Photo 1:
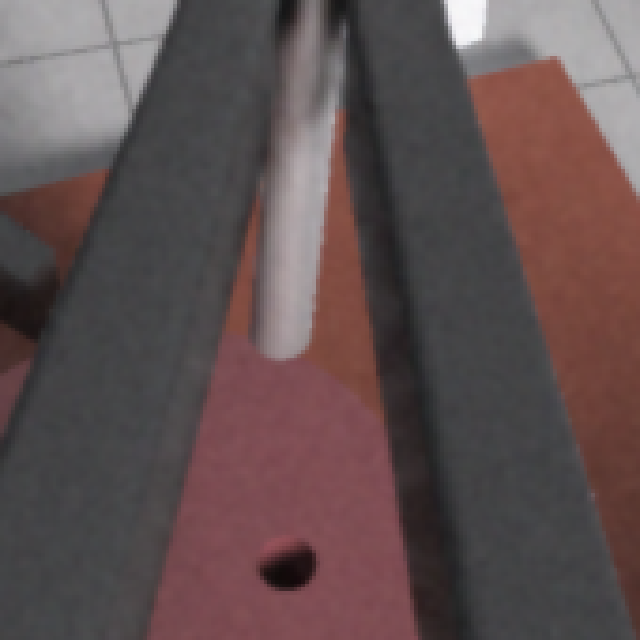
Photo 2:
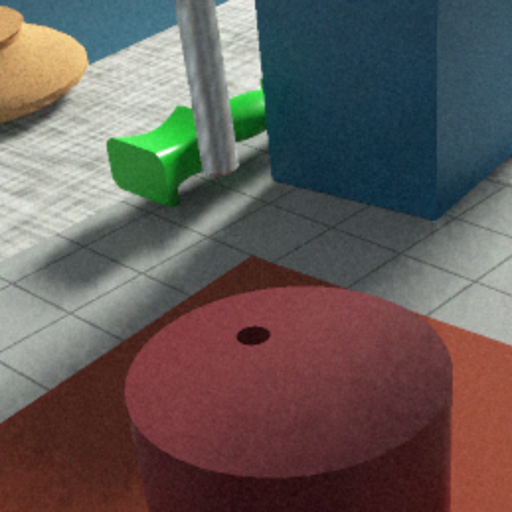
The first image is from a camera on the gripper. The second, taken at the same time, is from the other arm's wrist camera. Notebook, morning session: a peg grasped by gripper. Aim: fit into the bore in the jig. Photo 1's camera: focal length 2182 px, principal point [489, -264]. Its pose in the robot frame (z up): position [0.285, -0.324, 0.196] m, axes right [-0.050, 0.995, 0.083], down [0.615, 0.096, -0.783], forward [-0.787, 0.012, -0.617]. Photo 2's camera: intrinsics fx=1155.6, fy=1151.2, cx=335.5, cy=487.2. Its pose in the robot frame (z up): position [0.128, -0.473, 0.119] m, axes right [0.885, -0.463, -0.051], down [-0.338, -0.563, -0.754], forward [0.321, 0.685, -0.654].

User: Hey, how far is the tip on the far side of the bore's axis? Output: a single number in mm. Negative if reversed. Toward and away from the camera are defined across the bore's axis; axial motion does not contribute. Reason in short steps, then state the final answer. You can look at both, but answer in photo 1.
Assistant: Photo 1: tip at [279, 335], bore at [287, 563]
Photo 2: tip at [220, 168], bore at [253, 335]
Let g be the gap along the axis, d the offset away from photo 1's camera, and s the offset to the right in photo 1
s ≈ -1.5 mm
In photo 1 it looks 17.0 mm out along the axis: 0.51 g + 0.86 d + 0.01 s = 17.0
In photo 2 it looks 22.7 mm out along the axis: 0.84 g - 0.24 d + 0.49 s = 22.7
Solving: g = 28.7 mm, d = 2.8 mm
So: 2.8

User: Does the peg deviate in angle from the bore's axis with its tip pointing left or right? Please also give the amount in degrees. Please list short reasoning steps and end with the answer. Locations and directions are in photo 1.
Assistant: Tip at [279, 335]
30 mm back along its center line: [305, 72]
If it were straight, that would be at [289, 77]
The difference has a component of 15.2 px right
At about 14.07 px/mm, that's 15.2 / 14.07 = 1.1 mm
Its rear end leans asin(1.1 / 30) = 2° that way, so its tip points left
So: Left, 2 deg

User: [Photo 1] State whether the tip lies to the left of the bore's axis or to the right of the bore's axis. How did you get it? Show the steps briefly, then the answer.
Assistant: Tip at [279, 335], bore at [287, 563]
Gap along the axis ≈ 28.7 mm
Pushed straight in, it lands at [271, 535]
Its miss has a component of 16.7 px left
Scale that way ≈ 11.49 px/mm
Offset = 16.7 / 11.49 = 1.5 mm
So: Left

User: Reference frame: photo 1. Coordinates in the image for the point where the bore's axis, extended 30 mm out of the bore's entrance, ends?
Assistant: [297, 353]

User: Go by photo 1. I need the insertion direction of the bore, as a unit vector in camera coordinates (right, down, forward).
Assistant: [-0.08, 0.78, 0.62]

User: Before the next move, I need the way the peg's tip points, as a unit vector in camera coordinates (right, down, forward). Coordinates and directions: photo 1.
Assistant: [-0.12, 0.79, 0.60]

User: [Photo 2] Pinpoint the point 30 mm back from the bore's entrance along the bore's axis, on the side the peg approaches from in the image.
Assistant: [231, 150]

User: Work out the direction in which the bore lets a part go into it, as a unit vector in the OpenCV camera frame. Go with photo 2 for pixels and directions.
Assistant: [0.05, 0.75, 0.65]

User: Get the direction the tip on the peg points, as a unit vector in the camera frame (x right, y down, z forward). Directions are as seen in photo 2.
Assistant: [0.08, 0.77, 0.64]

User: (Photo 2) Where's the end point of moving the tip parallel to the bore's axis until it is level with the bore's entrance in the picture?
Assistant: [242, 345]

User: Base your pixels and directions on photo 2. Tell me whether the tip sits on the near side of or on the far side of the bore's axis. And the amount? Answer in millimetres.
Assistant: Near side, 2.4 mm
